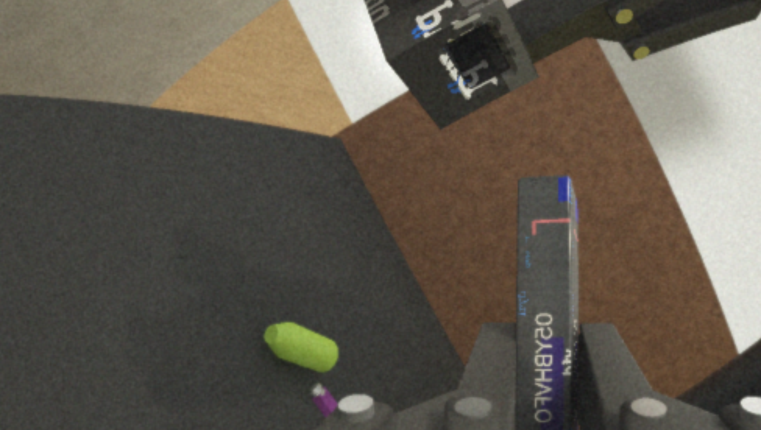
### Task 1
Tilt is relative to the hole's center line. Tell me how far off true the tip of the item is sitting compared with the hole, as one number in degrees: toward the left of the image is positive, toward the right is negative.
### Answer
-25°
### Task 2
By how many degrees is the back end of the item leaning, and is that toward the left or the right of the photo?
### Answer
25°, toward the left.
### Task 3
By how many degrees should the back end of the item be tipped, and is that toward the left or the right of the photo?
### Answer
25°, toward the right.
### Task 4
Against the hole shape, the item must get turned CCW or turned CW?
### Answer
CCW
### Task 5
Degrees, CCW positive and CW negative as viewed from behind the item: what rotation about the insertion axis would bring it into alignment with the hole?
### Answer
5°
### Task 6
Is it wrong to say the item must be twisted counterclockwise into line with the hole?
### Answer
No
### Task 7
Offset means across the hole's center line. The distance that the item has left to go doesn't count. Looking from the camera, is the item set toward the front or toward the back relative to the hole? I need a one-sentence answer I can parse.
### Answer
It is set toward the back.
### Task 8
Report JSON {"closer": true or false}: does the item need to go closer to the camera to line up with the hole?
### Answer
{"closer": true}
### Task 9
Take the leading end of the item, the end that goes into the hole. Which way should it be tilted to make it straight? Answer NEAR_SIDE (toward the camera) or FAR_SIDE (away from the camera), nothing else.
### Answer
FAR_SIDE
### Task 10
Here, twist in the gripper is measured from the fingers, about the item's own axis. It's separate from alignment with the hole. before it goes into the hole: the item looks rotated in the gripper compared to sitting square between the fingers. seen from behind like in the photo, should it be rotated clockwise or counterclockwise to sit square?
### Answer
clockwise
